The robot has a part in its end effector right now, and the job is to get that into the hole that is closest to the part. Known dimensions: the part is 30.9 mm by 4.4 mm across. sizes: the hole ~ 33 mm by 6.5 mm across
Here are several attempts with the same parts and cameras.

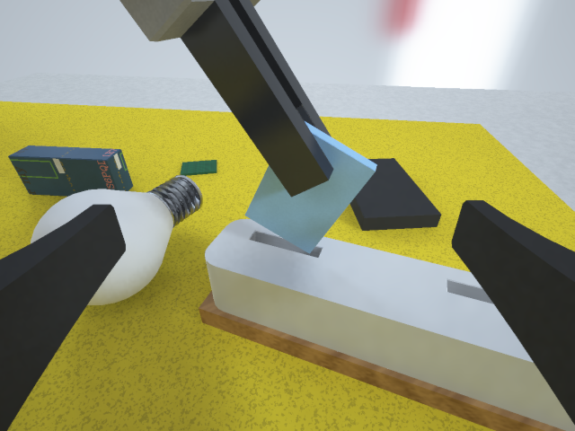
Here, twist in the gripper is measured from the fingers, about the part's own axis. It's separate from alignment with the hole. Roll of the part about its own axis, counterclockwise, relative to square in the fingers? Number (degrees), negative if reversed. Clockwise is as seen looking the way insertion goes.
0.4

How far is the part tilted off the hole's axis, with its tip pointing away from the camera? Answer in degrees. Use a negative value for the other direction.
10.9

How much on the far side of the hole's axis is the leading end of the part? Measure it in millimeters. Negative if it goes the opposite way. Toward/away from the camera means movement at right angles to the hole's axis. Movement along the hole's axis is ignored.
-5.5

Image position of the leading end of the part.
(278, 231)

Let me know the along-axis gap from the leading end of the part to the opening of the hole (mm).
11.3 mm

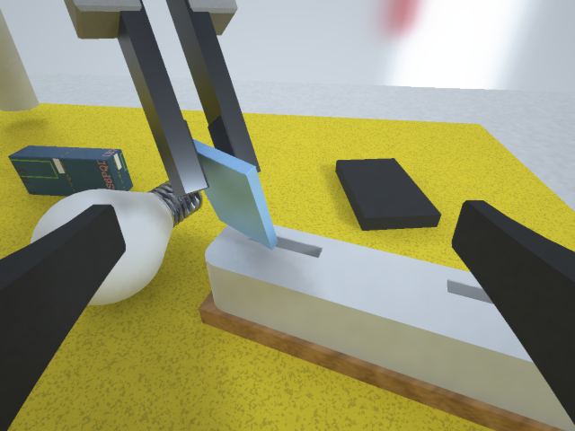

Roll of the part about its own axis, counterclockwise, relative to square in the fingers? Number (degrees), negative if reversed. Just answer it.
18.6

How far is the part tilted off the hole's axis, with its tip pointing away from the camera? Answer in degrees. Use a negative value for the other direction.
18.0

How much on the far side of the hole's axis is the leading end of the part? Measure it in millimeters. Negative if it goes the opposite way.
3.7

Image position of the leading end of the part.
(247, 231)

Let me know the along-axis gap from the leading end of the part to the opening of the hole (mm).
5.2 mm
